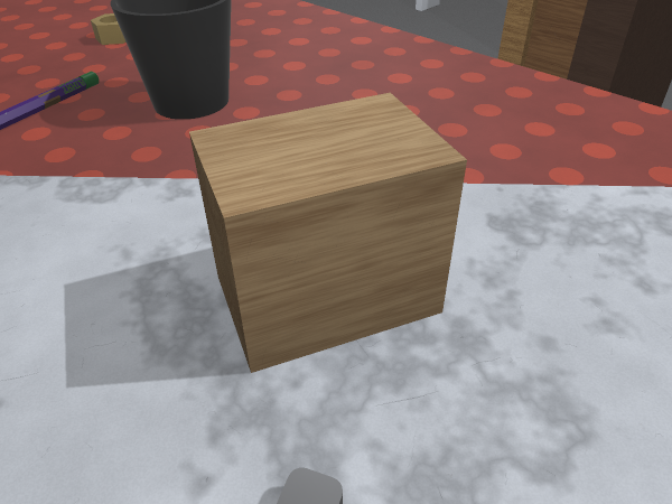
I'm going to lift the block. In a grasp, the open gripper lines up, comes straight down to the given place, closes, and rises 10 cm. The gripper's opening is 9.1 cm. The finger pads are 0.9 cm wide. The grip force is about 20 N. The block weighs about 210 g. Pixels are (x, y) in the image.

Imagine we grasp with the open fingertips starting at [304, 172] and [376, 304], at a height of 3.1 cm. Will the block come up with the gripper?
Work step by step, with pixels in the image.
Way in: clear.
The fingers overlap it by 4.3 cm from their tips.
Width at the pads: 5.7 cm
Once gripped, the pads press on it head-on.
Weight: about 210 g
Center of mass: [323, 227], 0.7 cm horizontally from the middle of where it's gripped
The pads can hold that.
Answer: Yes.
